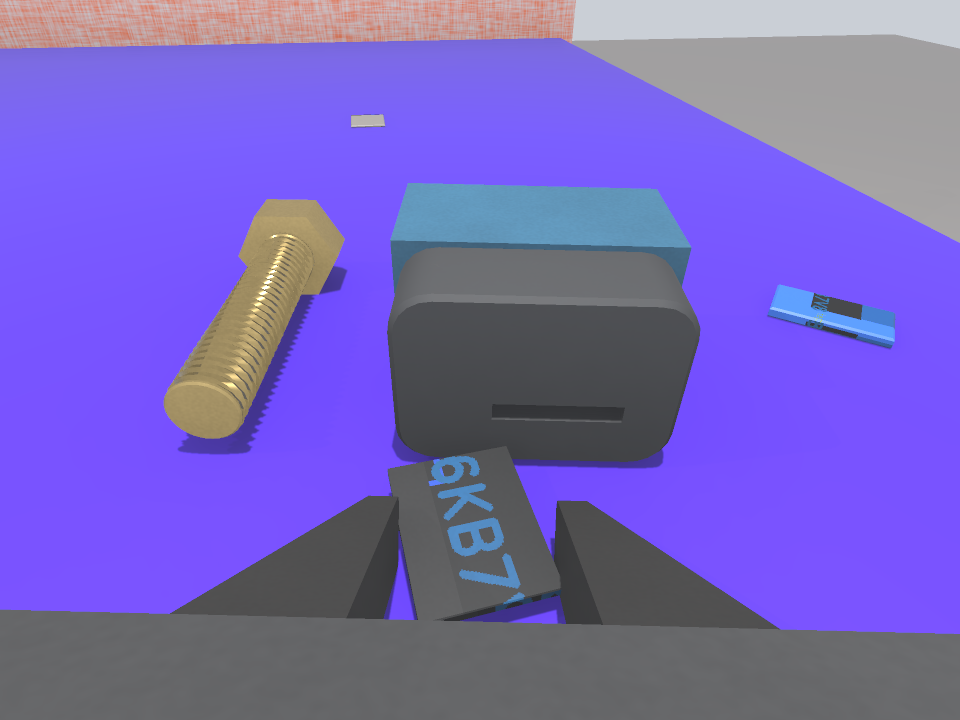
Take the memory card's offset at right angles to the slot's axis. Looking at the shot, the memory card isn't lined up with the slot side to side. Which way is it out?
Left
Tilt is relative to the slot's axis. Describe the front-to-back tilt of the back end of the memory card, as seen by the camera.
Leaning away from the camera
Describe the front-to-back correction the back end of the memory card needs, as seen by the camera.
Leaning toward the camera
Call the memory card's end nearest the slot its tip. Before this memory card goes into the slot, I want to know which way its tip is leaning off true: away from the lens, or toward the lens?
Toward the lens
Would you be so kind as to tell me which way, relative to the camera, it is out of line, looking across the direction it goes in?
Away from the camera
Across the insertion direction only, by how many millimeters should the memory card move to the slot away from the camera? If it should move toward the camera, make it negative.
-6.9 mm
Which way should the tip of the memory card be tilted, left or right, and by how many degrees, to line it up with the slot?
Right, 16 degrees
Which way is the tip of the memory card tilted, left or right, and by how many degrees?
Left, 16 degrees
